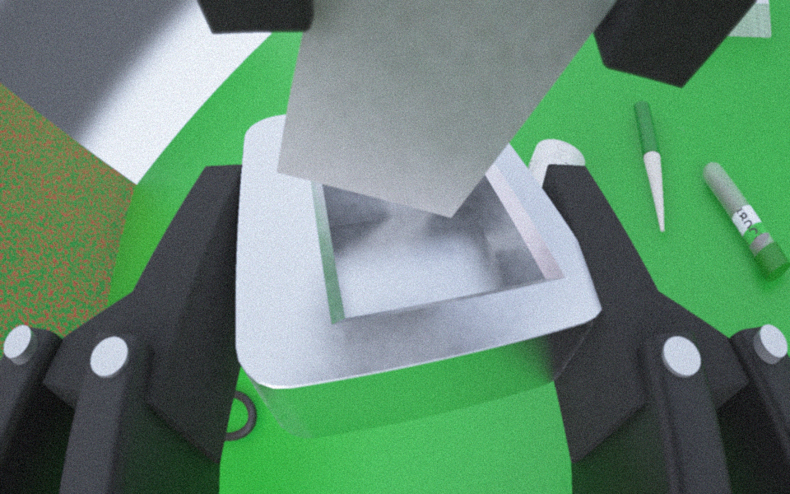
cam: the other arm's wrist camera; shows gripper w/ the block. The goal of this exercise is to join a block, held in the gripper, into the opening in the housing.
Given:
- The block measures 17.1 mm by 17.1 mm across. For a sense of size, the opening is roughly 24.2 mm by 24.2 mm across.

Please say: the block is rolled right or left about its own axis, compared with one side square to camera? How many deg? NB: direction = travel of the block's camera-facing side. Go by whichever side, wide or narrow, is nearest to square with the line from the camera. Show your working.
Across its tip, its midline runs from [301, 115] to [445, 155]
Square to the camera, that would run from [304, 107] to [444, 164]
So it's rolled about 9° right
Final answer: 9° right
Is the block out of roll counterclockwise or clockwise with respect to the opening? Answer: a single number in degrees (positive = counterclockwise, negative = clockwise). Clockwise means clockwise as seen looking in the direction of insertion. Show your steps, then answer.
Across its tip, its midline runs from [301, 115] to [445, 155]
Matched to the opening, that would run from [299, 130] to [442, 141]
So it's rolled about 16° clockwise
Final answer: -16
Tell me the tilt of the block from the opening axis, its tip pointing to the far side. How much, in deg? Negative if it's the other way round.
12
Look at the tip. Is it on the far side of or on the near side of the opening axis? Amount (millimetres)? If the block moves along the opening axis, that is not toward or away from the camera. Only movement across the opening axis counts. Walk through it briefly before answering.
Tip at [374, 135], opening at [424, 216]
Gap along the axis ≈ 13.0 mm
Pushed straight in, it lands at [377, 223]
Its miss has a component of 8.1 px to the near side
Scale that way ≈ 5.43 px/mm
Offset = 8.1 / 5.43 = 1.5 mm
Final answer: 1.5 mm to the near side
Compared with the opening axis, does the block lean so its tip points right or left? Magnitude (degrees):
18° left
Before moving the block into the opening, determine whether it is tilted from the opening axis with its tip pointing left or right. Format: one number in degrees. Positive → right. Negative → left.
-18
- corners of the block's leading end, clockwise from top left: [316, 71], [445, 109], [444, 215], [282, 173]
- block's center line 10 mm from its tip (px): [406, 62]
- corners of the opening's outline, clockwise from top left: [320, 173], [478, 152], [548, 270], [344, 309]
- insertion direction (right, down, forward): [0.00, 0.68, 0.73]
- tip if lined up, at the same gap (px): [429, 128]
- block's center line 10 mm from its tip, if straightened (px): [372, 47]
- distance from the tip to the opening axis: 6.1 mm
